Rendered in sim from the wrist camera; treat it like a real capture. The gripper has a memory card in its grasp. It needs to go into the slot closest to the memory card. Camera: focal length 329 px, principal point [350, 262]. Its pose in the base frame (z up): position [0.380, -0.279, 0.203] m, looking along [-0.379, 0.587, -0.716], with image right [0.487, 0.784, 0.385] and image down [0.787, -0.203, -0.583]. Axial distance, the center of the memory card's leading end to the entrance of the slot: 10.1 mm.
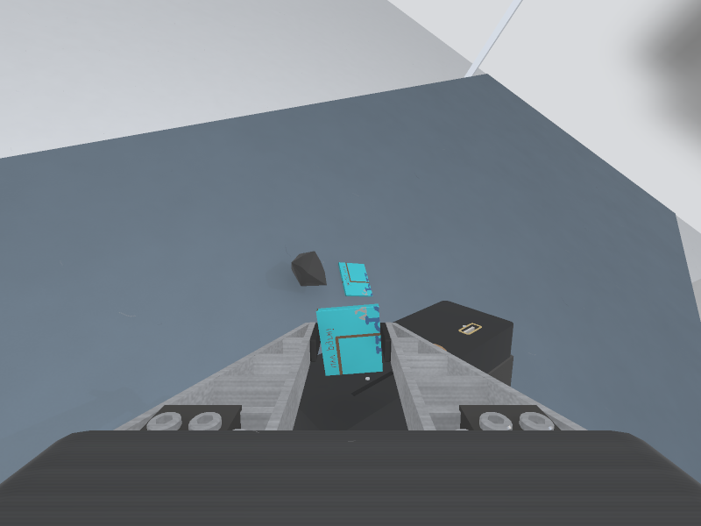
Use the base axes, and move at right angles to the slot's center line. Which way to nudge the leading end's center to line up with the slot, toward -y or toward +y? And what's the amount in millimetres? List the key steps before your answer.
Move to the right ≈ 8.3 mm, along [0.47, 0.77, 0.43]
Move away from the viewer ≈ 6.2 mm, along [-0.57, 0.63, -0.52]
y: 8.3 × 0.77 + 6.2 × 0.63 = 10.3 mm
Answer: +y, 10.3 mm
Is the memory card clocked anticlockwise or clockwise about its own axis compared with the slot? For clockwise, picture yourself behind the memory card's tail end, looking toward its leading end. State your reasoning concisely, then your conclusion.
Across its leading end, its midline runs from [325, 374] to [382, 370]
Matched to the slot, that would run from [331, 387] to [375, 358]
So it's rolled about 38° clockwise
Answer: Clockwise
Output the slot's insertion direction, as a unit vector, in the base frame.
[0.67, 0.00, -0.74]
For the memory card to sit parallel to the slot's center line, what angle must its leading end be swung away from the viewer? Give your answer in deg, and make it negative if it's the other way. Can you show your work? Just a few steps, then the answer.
Leading end at [354, 372]
30 mm back along its center line: [347, 311]
If it were straight, that would be at [351, 306]
The difference has a component of 4.4 px toward the viewer
At about 1.05 px/mm, that's 4.4 / 1.05 = 4.2 mm
Its tail end leans asin(4.2 / 30) = 8° that way, so its leading end points away from the viewer
Answer: -8
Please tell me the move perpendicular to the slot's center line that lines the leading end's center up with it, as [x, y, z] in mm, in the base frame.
[0.3, 10.3, 0.3]
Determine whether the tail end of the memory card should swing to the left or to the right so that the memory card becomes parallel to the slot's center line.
Right
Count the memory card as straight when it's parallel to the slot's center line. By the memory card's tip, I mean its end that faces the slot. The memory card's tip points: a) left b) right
b
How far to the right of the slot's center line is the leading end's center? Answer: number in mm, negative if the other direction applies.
-8.3
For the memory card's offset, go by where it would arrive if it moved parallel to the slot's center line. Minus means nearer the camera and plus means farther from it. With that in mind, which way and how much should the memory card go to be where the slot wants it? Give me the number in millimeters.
+6.2 mm
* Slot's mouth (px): [373, 383]
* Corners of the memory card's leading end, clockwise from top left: [326, 372], [382, 368], [382, 371], [325, 376]
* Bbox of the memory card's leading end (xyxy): [325, 368, 382, 376]
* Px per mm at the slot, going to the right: 2.2
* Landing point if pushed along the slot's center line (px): [355, 392]
